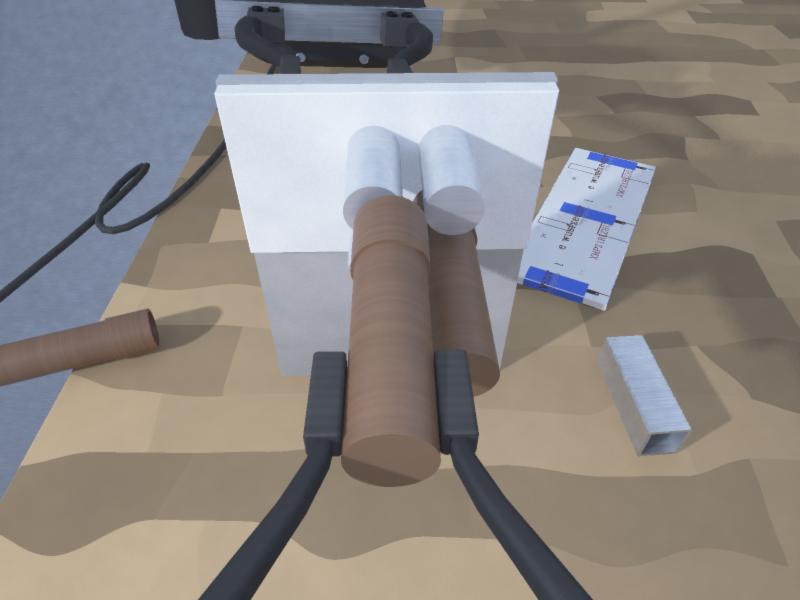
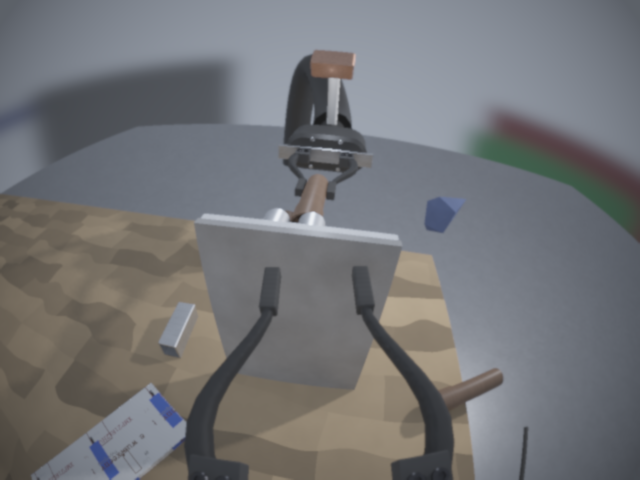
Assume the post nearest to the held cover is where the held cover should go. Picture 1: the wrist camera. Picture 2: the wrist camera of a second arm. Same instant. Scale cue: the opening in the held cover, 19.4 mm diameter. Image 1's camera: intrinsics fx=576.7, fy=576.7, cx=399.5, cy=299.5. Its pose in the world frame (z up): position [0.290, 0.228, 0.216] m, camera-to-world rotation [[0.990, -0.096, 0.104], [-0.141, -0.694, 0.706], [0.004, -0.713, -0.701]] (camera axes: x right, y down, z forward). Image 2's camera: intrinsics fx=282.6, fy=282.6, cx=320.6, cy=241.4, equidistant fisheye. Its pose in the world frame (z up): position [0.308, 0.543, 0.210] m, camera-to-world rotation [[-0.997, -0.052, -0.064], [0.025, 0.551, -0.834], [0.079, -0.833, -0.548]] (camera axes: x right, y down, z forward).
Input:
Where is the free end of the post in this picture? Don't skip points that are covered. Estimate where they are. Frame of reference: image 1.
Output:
(373, 212)

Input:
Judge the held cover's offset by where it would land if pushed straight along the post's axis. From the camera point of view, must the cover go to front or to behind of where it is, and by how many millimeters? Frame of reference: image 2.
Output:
To front, 4.5 mm

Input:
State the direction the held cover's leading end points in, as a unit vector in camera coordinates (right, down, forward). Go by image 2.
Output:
[-0.10, 0.55, -0.83]

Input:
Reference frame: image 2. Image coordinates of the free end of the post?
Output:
(311, 224)

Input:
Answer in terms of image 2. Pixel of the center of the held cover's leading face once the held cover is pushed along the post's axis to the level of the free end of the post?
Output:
(304, 227)

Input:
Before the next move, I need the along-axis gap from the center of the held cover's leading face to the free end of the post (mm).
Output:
2.1

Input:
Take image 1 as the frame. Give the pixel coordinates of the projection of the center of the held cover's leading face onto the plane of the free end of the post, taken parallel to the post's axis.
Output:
(390, 221)

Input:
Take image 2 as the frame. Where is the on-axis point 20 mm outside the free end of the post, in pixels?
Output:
(315, 211)

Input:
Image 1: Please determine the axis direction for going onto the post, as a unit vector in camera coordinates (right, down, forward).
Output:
[-0.03, -0.70, 0.71]

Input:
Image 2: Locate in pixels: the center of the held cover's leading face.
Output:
(304, 226)

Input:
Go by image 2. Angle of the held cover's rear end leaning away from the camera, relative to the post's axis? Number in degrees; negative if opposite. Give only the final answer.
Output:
-1

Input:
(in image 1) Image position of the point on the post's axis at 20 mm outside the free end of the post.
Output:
(372, 254)

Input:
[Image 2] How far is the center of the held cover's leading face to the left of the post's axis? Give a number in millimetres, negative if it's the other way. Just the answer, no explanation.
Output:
4.5

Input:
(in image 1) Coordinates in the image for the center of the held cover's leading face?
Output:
(390, 225)

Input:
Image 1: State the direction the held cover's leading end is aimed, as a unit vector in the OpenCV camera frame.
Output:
[-0.01, -0.69, 0.72]

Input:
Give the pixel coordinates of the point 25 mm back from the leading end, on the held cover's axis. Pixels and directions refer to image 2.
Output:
(309, 210)

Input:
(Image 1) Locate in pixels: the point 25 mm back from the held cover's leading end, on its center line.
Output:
(390, 280)

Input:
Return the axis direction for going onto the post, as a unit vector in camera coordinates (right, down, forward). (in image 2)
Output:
[-0.09, 0.54, -0.84]

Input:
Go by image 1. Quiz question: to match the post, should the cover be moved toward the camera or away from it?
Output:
Toward it

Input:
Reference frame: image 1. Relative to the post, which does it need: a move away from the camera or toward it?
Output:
toward
